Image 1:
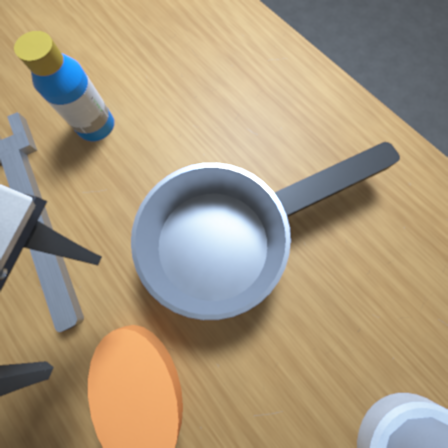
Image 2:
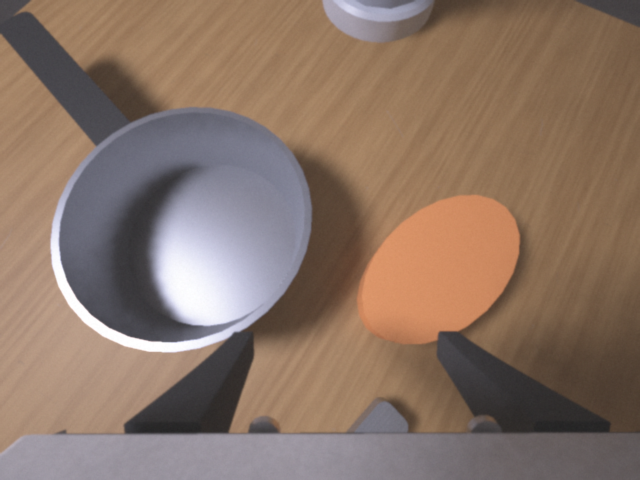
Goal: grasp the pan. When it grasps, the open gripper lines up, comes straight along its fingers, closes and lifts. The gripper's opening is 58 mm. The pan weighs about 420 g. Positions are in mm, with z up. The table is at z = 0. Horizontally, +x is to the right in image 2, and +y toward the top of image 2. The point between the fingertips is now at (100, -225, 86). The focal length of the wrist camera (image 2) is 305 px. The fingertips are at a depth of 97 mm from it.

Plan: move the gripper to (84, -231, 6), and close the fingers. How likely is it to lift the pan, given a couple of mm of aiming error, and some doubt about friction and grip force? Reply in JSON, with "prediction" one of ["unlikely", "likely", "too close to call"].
{"prediction": "unlikely"}

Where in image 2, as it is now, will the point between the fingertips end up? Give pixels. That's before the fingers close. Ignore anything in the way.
(306, 347)
